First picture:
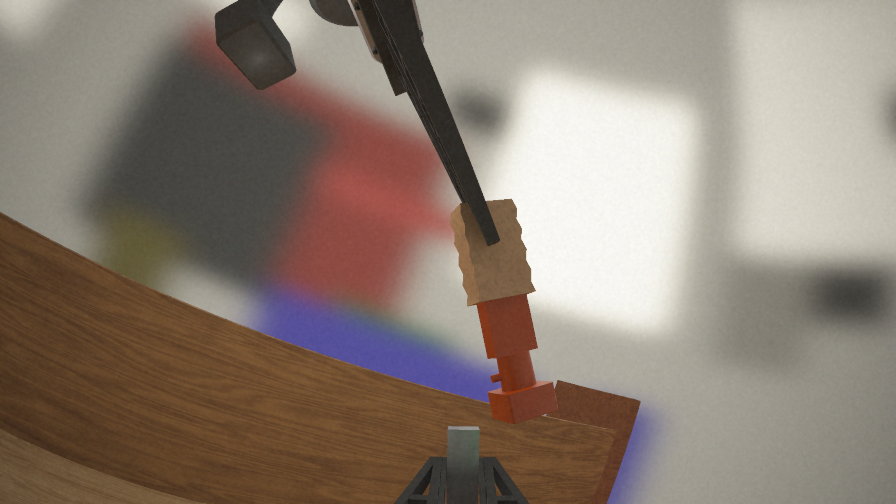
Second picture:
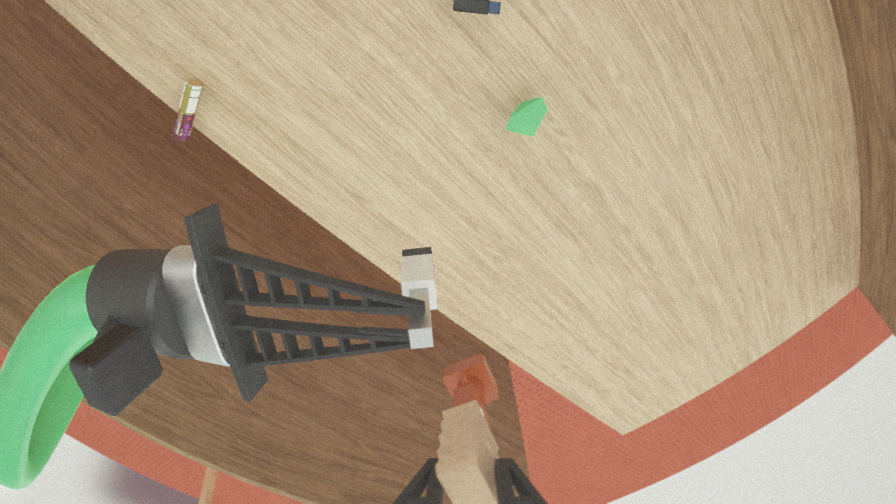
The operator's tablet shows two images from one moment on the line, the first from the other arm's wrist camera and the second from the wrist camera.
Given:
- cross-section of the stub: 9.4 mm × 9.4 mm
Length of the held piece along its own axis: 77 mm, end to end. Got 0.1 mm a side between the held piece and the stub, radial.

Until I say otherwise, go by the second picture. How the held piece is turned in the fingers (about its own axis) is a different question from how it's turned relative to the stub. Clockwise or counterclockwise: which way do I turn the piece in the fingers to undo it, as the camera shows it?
clockwise

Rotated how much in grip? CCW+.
+22°

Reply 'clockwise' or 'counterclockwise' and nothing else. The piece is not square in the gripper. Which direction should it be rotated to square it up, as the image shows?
clockwise

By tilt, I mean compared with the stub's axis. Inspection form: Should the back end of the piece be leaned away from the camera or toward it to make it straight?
The back end should be leaned 12° away from the camera.

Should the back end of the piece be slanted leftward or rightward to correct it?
It should be slanted rightward.

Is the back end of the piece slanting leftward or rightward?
It slants leftward.

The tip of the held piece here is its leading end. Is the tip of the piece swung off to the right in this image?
Yes.

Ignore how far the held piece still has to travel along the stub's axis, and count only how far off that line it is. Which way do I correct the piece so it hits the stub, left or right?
left

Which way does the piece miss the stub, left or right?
right

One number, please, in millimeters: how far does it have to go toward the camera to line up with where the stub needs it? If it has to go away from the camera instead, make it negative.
+22 mm

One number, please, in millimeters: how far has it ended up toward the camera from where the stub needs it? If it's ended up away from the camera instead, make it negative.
-22 mm

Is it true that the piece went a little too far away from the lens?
Yes

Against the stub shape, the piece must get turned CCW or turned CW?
CW
